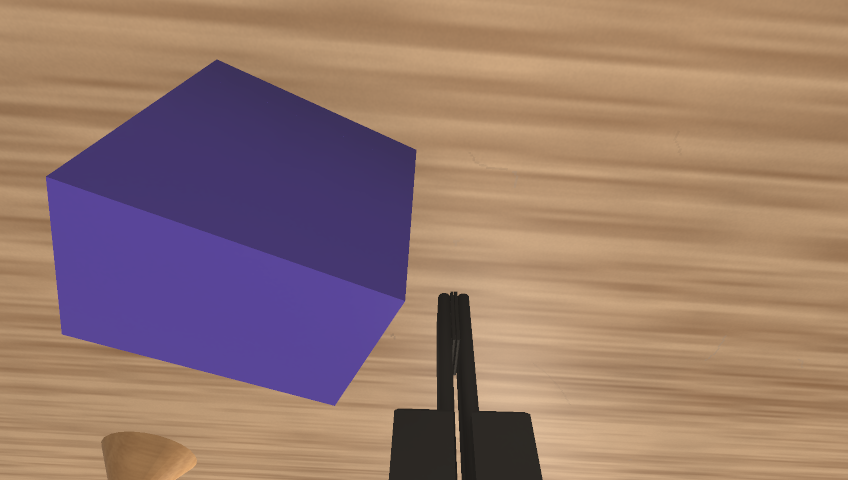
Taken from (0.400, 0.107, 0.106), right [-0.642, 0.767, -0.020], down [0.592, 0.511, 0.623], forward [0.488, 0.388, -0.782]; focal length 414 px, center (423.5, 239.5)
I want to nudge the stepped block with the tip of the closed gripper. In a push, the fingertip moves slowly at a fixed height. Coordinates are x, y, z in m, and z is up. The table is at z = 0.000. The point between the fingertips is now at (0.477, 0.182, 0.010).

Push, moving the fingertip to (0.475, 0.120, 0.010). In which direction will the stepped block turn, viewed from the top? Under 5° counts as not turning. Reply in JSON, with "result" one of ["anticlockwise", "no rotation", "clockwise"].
{"result": "no rotation"}

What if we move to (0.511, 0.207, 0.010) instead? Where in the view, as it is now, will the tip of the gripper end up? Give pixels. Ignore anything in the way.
(441, 380)

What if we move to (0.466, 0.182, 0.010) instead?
(475, 292)
